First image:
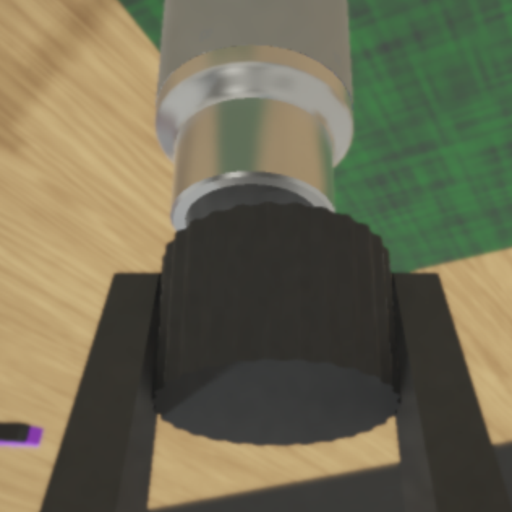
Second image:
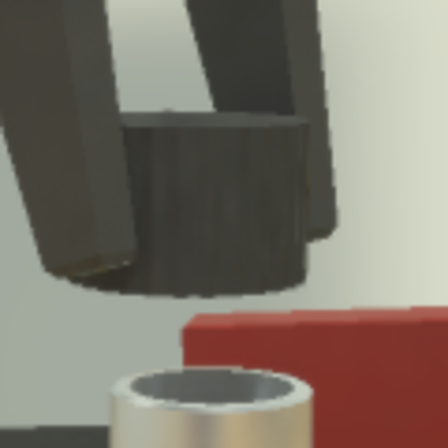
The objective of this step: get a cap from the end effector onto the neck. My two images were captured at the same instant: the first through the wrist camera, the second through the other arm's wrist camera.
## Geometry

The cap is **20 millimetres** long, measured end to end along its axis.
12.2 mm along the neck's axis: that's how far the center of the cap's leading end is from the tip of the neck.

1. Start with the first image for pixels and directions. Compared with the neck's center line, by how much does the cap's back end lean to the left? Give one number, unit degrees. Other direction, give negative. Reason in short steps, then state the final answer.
Leading end at [276, 266]
20 mm back along its center line: [276, 406]
If it were straight, that would be at [276, 406]
The difference has a component of 0.0 px to the left
At about 8.05 px/mm, that's 0.0 / 8.05 = 0.0 mm
Its back end leans asin(0.0 / 20) = 0° that way
So: 0
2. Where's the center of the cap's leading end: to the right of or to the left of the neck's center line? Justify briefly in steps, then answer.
Leading end at [276, 266], neck at [252, 224]
Gap along the axis ≈ 12.2 mm
Pushed straight on, it lands at [276, 192]
Its miss has a component of 22.9 px to the right
Scale that way ≈ 6.78 px/mm
Offset = 22.9 / 6.78 = 3.4 mm
So: right
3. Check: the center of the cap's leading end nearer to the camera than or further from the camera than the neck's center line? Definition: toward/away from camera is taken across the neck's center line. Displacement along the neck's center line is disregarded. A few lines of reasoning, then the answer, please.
The first image: leading end at [276, 266], neck at [252, 224]
The second image: leading end at [186, 278], neck at [211, 386]
Let g be the gap along the axis, d the offset away from the first image's camera, and s the offset to the right in the first image
s ≈ 3.4 mm
In the first image it looks 5.7 mm out along the axis: 0.84 g + 0.55 d - 0.01 s = 5.7
In the second image it looks 13.7 mm out along the axis: 0.98 g - 0.15 d + 0.15 s = 13.7
Solving: g = 12.2 mm, d = -8.2 mm
So: nearer
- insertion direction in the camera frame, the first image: [0.00, -0.88, 0.47]
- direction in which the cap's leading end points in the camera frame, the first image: [0.00, -0.88, 0.47]
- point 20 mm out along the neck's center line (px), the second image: [213, 226]
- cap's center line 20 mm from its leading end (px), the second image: [187, 120]
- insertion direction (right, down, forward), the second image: [-0.01, 0.98, 0.20]
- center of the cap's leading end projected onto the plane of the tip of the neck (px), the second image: [185, 372]
